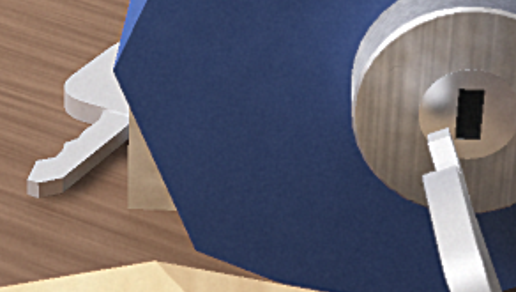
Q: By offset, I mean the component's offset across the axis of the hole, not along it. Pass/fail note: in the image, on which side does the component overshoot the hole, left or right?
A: Left
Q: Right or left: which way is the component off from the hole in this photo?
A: It's off to the left.
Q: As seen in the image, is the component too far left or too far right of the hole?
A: Too far left
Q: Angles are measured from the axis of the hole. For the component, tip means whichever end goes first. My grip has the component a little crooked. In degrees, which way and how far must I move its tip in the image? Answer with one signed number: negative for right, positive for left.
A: -5°
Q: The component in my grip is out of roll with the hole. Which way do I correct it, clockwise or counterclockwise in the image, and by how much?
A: Clockwise, by 21°.
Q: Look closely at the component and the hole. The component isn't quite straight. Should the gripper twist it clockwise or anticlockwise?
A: clockwise
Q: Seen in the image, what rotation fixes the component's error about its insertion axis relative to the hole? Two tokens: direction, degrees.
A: clockwise 21
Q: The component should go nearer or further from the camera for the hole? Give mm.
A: Nearer, 1 mm.
